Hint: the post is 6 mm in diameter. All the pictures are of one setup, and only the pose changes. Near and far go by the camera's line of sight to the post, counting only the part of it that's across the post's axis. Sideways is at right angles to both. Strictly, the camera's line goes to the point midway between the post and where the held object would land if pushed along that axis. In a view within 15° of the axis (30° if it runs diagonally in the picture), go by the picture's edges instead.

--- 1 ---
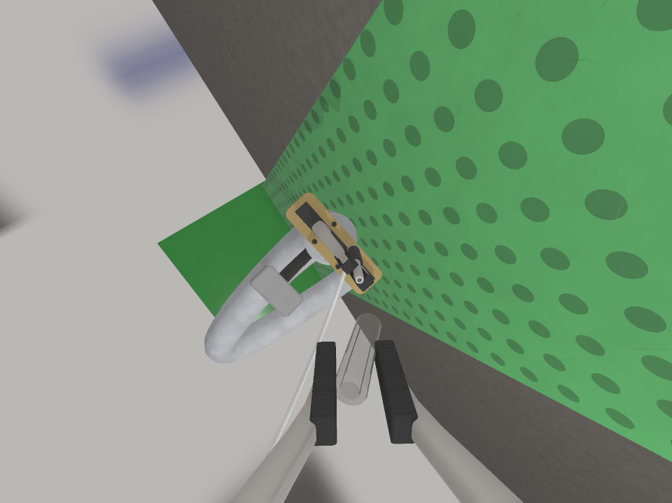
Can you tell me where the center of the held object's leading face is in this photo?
[368, 324]

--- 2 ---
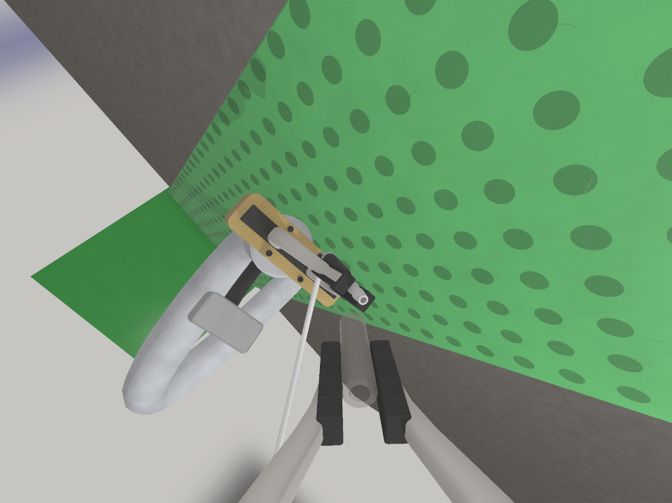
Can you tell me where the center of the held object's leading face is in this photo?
[352, 322]

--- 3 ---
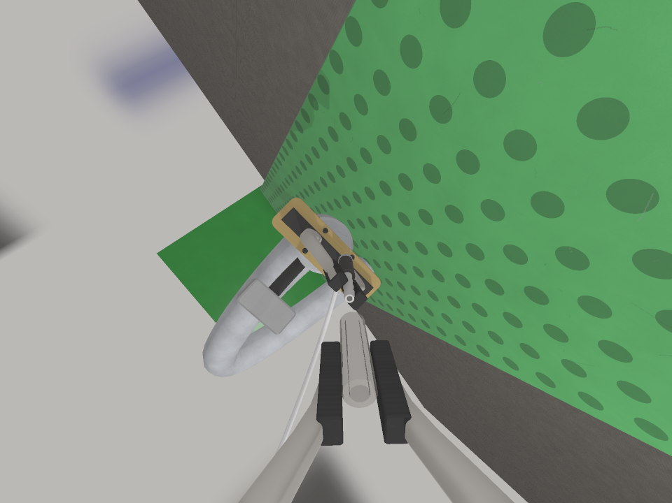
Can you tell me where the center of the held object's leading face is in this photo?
[352, 322]

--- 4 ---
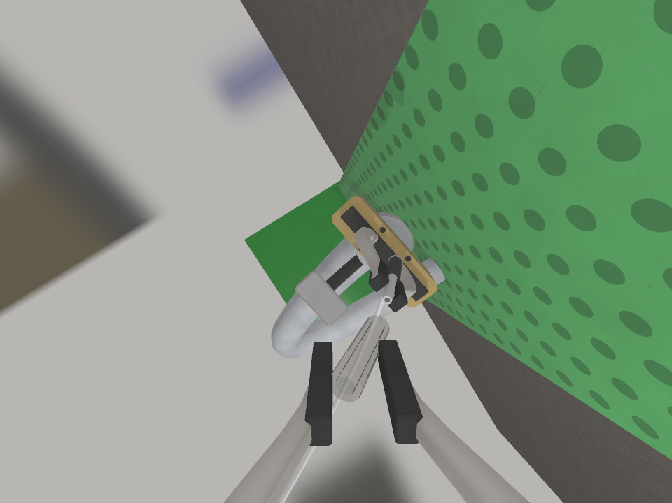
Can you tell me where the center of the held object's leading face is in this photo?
[377, 326]

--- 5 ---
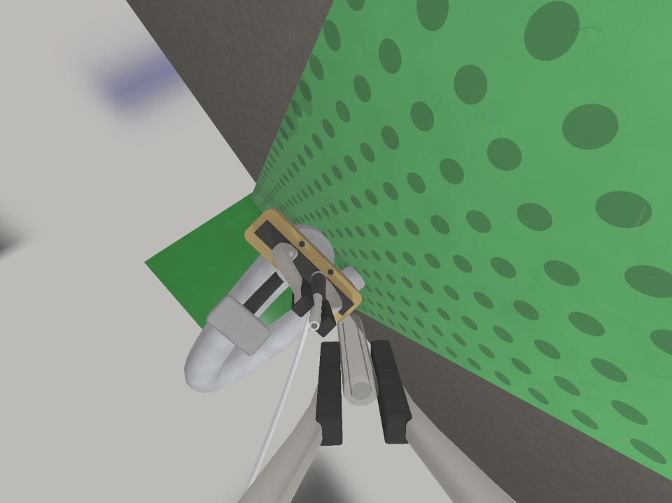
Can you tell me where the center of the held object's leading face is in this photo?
[349, 324]

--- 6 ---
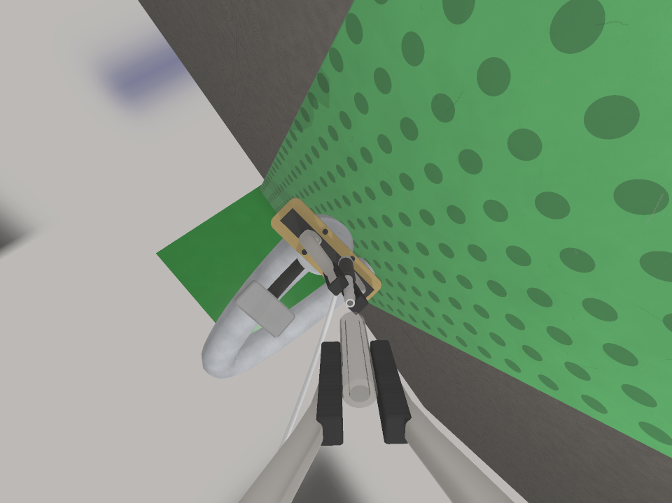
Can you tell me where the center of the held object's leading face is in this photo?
[352, 322]

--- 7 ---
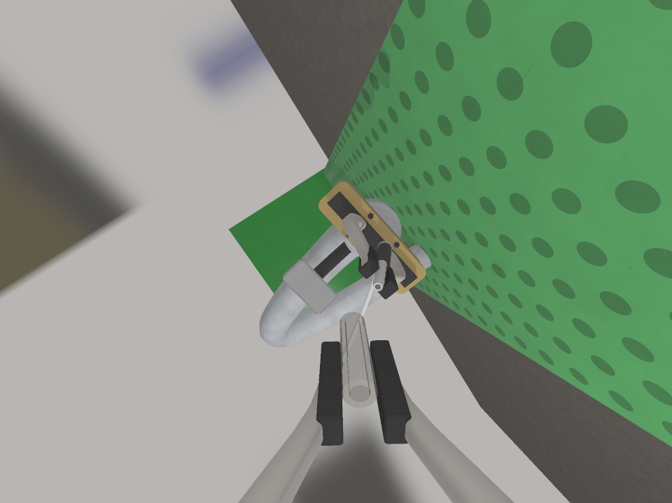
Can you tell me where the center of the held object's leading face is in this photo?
[352, 322]

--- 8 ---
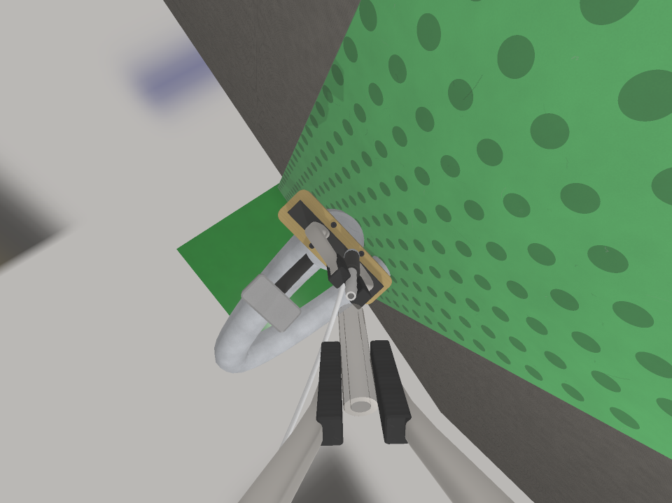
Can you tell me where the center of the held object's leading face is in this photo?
[350, 312]
